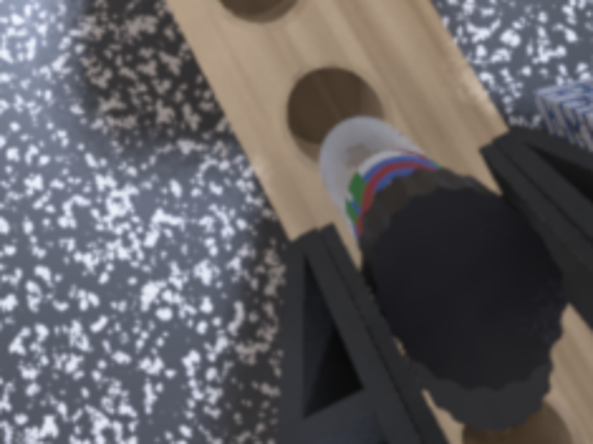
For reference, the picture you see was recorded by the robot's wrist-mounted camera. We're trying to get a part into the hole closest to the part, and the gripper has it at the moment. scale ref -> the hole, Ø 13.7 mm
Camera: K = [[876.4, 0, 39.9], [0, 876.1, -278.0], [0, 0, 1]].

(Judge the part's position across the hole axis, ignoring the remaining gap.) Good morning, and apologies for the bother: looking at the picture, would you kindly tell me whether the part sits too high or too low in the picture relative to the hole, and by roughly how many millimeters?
Too low, by 3.4 mm

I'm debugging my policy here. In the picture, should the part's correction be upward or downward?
Upward
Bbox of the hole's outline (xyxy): [287, 67, 386, 171]
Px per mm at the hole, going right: 7.3
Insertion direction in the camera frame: [0.15, 0.24, 0.96]
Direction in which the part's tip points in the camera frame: [0.15, 0.24, 0.96]

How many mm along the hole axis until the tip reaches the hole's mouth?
Can't tell exactly from nearly end-on: roughly 10 to 25 mm. A side view would settle it.
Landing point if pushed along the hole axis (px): (348, 145)
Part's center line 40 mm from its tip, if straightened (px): (466, 284)
